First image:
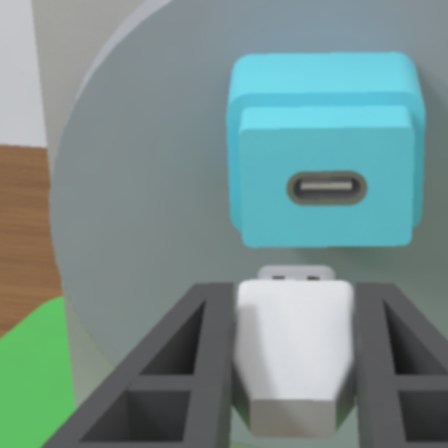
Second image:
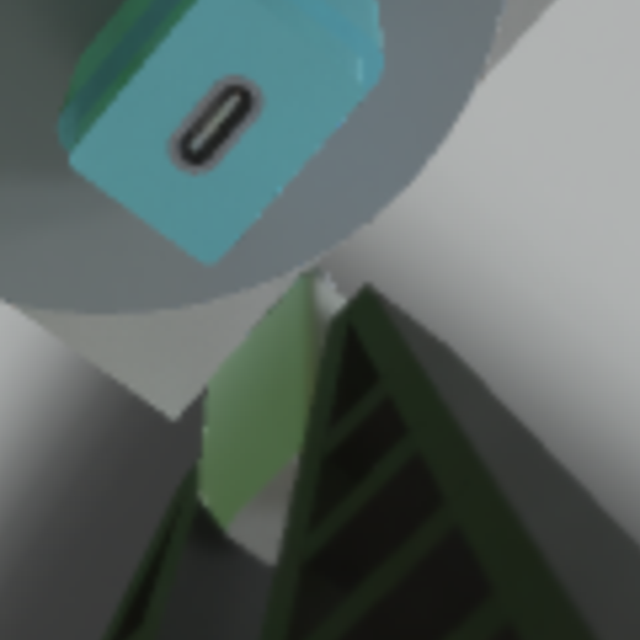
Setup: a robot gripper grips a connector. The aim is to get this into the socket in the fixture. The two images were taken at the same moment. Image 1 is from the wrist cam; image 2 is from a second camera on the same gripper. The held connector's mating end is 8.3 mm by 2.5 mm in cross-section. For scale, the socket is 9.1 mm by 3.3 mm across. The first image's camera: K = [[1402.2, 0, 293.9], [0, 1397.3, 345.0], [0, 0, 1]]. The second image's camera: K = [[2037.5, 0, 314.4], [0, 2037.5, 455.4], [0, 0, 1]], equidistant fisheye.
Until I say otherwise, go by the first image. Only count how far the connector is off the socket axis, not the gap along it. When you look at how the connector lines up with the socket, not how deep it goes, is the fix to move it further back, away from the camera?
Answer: Yes

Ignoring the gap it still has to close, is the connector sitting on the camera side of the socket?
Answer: Yes

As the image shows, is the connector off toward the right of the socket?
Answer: No

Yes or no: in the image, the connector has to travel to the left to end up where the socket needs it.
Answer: No
